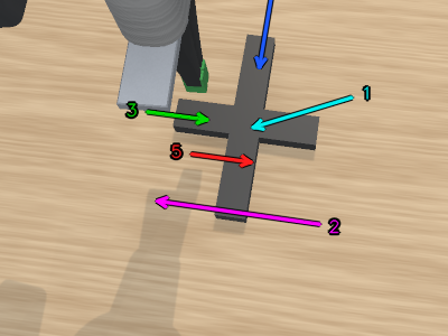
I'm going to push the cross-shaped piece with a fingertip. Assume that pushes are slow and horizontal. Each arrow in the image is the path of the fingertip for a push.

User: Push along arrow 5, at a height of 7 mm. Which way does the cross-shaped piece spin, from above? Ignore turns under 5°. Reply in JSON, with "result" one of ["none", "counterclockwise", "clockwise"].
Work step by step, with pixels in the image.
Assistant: The push goes from (191, 154) to (250, 162).
In the image, it goes mostly right.
The center of mass is at (246, 124).
The push's line passes below the center of mass.
Pushing right, below the center of mass, turns it counterclockwise.
Answer: {"result": "counterclockwise"}
